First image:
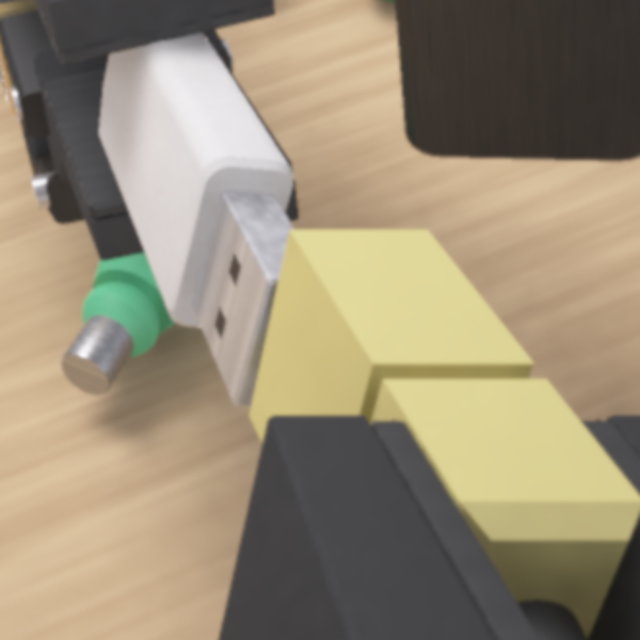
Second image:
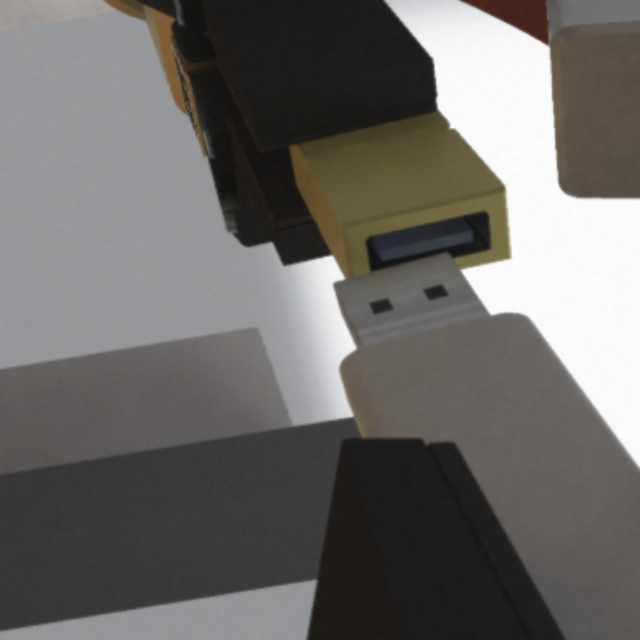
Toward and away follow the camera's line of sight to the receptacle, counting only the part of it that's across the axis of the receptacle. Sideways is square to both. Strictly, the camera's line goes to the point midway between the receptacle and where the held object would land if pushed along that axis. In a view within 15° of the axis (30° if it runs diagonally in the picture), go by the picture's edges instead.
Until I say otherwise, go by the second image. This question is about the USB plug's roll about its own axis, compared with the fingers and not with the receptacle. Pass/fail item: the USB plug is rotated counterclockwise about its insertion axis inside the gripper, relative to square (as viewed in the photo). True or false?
True
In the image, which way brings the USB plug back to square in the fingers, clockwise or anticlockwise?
clockwise
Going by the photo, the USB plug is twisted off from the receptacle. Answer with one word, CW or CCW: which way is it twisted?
CCW
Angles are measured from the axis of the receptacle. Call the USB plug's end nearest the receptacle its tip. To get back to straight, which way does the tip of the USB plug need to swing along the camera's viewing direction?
Toward the camera
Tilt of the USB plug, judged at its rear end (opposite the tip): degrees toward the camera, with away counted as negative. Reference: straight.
3°
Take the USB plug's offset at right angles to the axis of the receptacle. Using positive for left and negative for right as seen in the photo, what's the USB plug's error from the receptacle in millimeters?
+5 mm
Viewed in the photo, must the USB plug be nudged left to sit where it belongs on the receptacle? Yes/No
No
